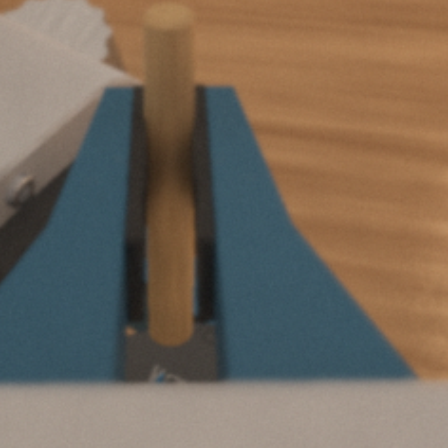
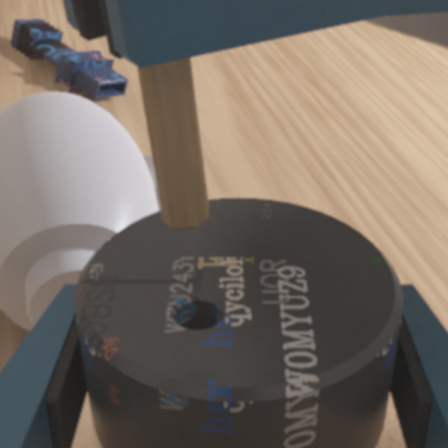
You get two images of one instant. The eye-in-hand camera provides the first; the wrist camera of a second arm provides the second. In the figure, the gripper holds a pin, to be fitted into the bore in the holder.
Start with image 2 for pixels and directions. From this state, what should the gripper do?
Swing the pin's back end 5 deg right, pivoting on its tip. Move the pin 0.8 mm right and 0.8 mm toward the camera. Then slide it straight in.
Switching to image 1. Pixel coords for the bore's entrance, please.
(163, 400)
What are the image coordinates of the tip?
(170, 332)
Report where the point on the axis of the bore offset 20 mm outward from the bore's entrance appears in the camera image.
(159, 283)
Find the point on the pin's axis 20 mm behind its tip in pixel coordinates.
(170, 189)
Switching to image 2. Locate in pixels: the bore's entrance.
(198, 312)
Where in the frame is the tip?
(186, 218)
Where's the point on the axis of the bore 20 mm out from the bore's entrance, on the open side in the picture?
(192, 148)
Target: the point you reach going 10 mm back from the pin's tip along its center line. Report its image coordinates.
(173, 131)
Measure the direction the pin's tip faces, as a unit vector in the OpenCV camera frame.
[0.08, 0.83, 0.55]
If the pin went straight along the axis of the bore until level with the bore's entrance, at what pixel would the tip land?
(190, 308)
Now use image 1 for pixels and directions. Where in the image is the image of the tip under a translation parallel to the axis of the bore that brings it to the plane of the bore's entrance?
(172, 397)
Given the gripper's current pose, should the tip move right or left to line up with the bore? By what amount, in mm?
1.1 mm left
